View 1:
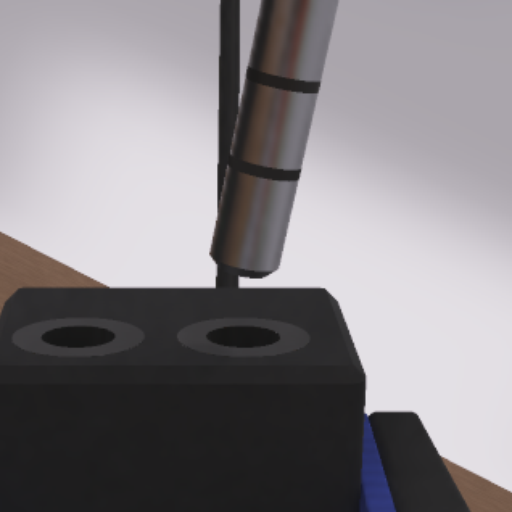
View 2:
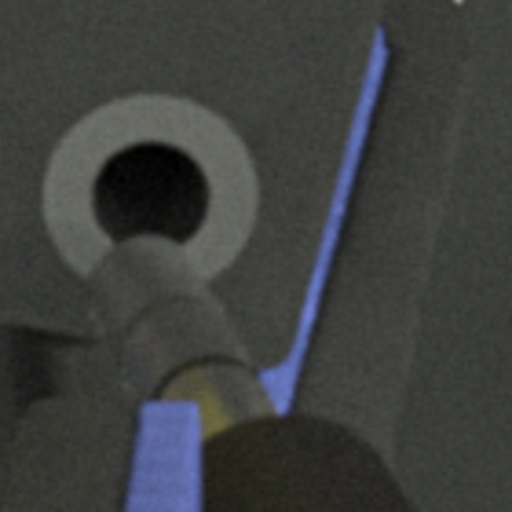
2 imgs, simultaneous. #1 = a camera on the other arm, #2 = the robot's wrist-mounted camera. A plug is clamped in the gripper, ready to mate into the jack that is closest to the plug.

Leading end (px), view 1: (242, 270)
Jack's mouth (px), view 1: (243, 337)
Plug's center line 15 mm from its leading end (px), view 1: (278, 102)
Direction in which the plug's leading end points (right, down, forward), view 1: [-0.19, 0.91, 0.38]
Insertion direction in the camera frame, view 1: [0.00, 0.93, 0.38]
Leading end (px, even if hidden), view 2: (138, 281)
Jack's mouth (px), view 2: (150, 197)
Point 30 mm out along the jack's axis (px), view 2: (172, 408)
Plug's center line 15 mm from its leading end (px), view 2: (200, 398)
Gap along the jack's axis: 6.9 mm
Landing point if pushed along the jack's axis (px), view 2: (134, 237)
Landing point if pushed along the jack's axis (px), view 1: (240, 345)
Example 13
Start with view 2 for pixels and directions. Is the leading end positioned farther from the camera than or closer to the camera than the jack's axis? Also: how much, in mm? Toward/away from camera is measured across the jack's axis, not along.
2.3 mm farther
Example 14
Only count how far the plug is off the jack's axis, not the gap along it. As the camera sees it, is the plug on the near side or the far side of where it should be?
the far side
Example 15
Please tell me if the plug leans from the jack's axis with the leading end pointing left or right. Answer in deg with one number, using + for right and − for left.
-10.1
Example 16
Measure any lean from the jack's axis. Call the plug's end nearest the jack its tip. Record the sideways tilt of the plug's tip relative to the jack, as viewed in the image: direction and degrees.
Left, 10.1°
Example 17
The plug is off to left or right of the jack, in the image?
Left
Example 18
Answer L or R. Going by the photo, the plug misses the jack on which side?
L
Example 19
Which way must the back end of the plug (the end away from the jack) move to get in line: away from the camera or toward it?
Toward it
